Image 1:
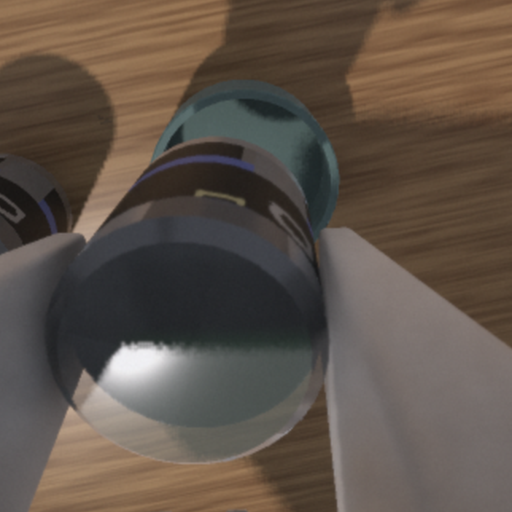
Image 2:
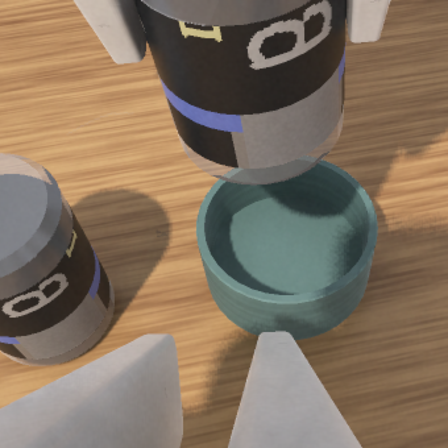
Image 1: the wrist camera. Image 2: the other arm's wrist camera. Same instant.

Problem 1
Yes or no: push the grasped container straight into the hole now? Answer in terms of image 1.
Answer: No. Swing the grasped container's rear end 3.4 degrees to the right, pivoting on its leading end. Shift the grasped container 4.6 mm to the right. Then guide it straight in.
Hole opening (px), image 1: (244, 186)
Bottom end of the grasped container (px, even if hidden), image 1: (220, 222)
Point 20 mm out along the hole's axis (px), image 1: (246, 216)
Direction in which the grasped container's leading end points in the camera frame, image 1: [0.00, -0.33, 0.94]
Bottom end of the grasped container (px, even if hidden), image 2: (261, 126)
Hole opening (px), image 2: (286, 222)
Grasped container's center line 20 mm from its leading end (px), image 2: (247, 34)
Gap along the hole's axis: 28.5 mm
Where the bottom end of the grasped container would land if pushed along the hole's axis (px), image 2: (267, 216)
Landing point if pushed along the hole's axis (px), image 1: (223, 178)
